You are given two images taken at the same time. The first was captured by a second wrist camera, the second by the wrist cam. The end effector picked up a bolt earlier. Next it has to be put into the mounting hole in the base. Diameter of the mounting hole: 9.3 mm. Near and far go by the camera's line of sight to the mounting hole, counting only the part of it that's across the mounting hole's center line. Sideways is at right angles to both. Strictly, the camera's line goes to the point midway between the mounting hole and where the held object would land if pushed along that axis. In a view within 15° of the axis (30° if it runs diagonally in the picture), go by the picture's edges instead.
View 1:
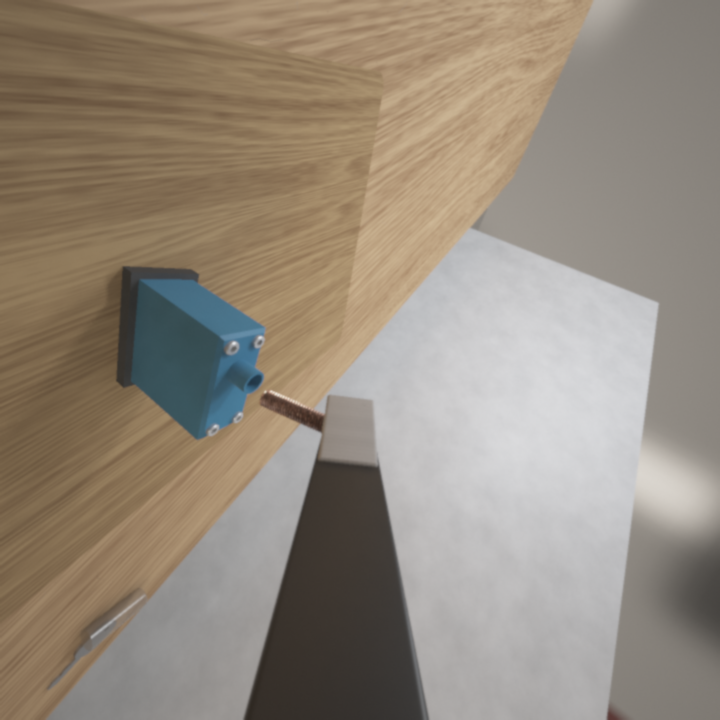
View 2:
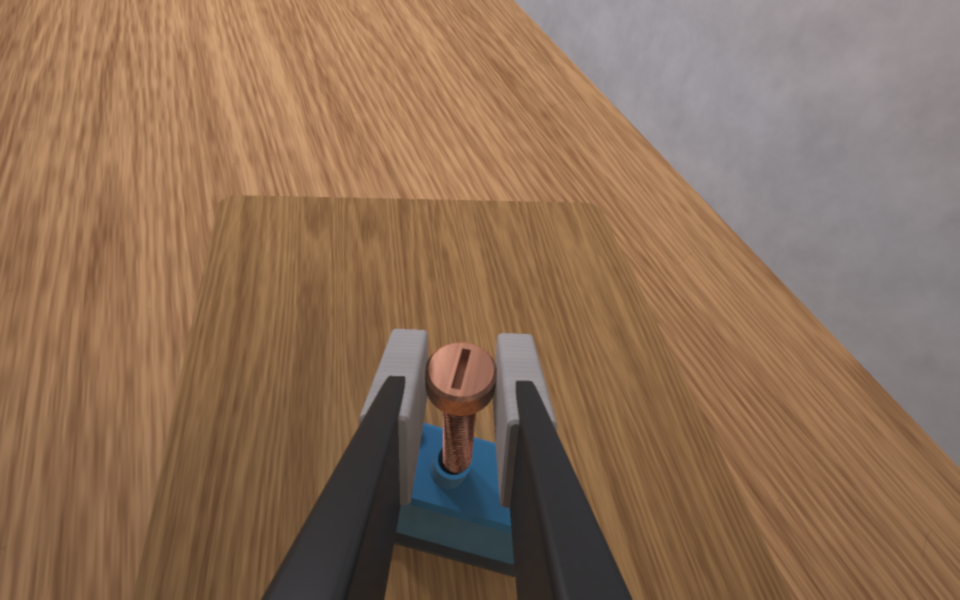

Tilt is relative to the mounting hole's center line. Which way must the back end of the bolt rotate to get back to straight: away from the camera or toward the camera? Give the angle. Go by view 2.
Toward the camera, 4.0°
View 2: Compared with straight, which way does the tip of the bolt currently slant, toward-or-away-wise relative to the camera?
Toward the camera
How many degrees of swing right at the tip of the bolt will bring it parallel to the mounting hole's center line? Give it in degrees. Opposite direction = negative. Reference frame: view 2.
-10.5
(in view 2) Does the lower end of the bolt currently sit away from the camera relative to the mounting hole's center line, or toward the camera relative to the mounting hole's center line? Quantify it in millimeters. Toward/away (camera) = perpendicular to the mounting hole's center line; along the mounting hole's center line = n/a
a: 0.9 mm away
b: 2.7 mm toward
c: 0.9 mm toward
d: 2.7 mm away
b
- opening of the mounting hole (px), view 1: (254, 383)
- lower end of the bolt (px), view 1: (264, 397)
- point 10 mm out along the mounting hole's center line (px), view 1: (270, 394)
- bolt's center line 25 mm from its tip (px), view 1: (314, 419)
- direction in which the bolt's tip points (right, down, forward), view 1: [-0.91, -0.33, 0.26]
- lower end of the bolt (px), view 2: (457, 459)
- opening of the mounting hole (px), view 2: (453, 459)
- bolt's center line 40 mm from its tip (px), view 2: (460, 377)
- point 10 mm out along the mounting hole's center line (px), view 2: (458, 448)
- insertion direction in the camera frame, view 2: [-0.19, 0.58, 0.79]
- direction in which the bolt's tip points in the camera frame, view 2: [-0.06, 0.70, 0.71]
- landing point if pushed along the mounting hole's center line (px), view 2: (452, 468)
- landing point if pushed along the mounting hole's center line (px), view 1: (249, 385)
